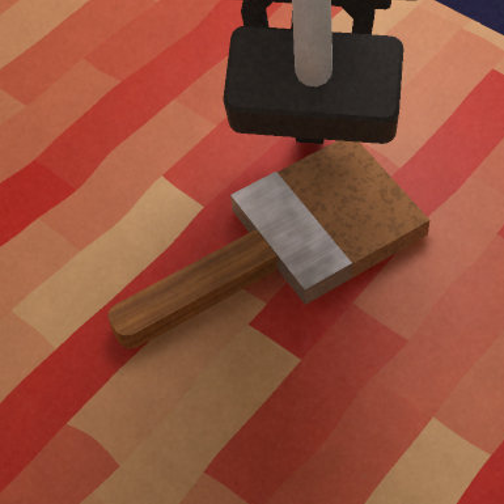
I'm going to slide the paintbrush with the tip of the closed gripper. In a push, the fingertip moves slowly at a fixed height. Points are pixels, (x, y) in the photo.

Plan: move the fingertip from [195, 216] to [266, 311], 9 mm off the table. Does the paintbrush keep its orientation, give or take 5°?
No.
